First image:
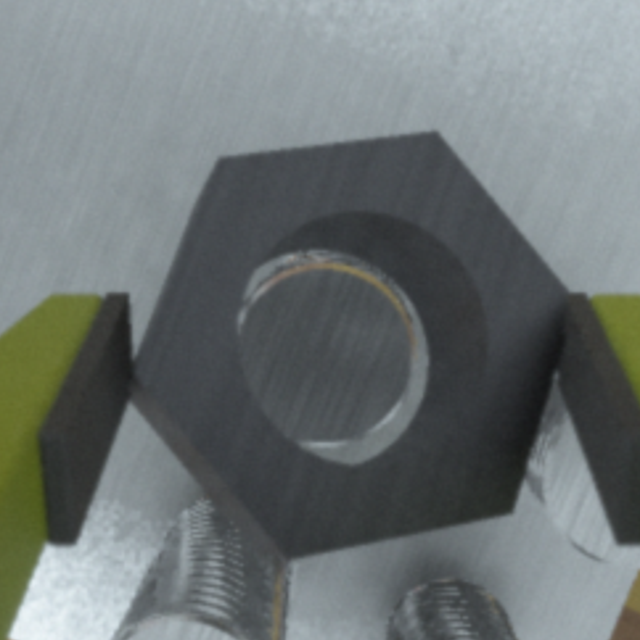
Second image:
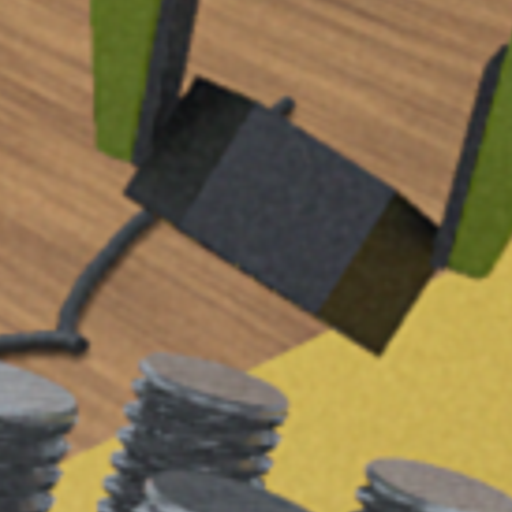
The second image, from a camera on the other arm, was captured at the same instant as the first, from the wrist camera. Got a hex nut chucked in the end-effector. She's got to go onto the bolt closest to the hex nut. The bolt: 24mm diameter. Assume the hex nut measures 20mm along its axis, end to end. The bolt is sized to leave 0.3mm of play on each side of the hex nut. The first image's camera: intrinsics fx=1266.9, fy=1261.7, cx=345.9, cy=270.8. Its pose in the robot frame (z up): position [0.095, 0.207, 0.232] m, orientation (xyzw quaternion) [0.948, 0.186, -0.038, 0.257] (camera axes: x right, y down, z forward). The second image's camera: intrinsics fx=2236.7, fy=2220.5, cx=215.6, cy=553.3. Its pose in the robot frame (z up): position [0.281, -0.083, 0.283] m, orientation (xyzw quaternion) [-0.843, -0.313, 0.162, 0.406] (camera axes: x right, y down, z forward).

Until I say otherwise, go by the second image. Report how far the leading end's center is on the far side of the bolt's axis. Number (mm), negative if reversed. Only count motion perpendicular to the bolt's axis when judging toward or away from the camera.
2

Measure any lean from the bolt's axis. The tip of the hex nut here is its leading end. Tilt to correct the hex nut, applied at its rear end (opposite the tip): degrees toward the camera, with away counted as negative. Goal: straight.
10.4°

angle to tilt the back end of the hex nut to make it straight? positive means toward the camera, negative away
+10.4°

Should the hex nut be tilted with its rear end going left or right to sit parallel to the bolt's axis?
left

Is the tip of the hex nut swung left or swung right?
It's swung left.
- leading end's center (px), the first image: (321, 358)
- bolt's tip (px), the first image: (323, 355)
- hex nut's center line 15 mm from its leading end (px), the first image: (353, 342)
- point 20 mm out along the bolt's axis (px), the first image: (320, 379)
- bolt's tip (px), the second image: (216, 378)
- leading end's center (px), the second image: (250, 276)
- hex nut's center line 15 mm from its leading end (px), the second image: (306, 188)
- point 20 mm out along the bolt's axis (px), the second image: (255, 248)
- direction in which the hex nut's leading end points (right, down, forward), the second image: [-0.54, 0.84, 0.10]
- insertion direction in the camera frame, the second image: [-0.28, 0.92, 0.29]
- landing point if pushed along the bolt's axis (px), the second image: (219, 377)
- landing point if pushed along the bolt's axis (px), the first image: (324, 341)

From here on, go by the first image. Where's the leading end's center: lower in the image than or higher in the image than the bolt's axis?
higher

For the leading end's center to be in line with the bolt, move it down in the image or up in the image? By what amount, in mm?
2 mm down

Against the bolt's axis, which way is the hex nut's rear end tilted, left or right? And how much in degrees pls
13.1 degrees right

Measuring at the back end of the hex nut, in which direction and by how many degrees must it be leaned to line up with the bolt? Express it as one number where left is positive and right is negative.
+13.1°
